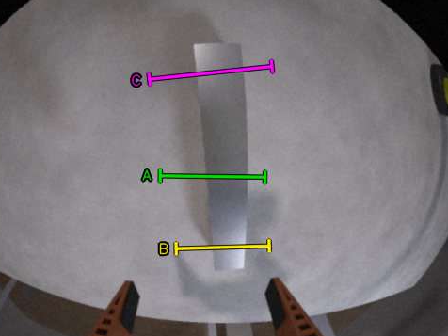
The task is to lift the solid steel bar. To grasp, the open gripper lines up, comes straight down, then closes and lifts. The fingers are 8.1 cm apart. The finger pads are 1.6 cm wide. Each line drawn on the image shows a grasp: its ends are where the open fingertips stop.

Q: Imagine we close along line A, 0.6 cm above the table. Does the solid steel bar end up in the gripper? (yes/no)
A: yes
